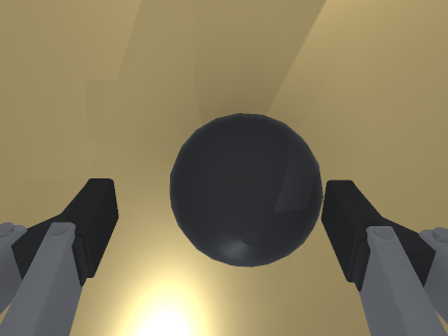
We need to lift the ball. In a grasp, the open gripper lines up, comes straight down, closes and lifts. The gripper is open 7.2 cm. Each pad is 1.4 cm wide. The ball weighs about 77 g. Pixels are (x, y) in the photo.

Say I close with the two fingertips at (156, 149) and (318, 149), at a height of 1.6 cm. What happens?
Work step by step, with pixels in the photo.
Way in: clear.
The fingers overlap it by 4.6 cm from their tips.
Width at the pads: 6.1 cm
Once gripped, the pads press on it about 10° from head-on.
Weight: about 77 g
Center of mass: (244, 187), 1.1 cm horizontally from the middle of where it's gripped
The pads can hold that.
Answer: It's held firmly, and lifts cleanly.
